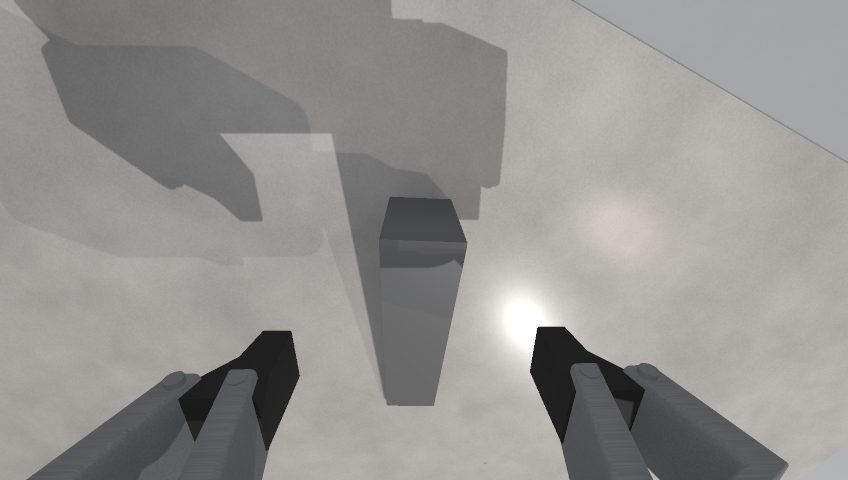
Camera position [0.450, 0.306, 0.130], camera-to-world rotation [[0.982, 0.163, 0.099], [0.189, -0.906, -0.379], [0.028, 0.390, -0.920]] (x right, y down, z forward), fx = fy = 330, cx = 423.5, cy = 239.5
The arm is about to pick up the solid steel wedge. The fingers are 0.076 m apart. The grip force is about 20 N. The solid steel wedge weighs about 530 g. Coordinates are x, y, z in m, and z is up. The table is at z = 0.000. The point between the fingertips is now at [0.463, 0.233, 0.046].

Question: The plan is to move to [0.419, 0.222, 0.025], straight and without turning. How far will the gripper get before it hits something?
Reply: About 0.029 m

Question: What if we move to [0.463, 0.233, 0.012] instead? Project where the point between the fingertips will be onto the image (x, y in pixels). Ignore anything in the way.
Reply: [415, 293]

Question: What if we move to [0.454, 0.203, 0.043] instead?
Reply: [375, 406]

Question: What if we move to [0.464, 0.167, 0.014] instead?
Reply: [391, 412]

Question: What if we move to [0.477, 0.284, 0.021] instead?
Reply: [481, 188]

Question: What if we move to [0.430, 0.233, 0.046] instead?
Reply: [310, 338]

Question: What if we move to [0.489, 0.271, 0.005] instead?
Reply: [495, 213]
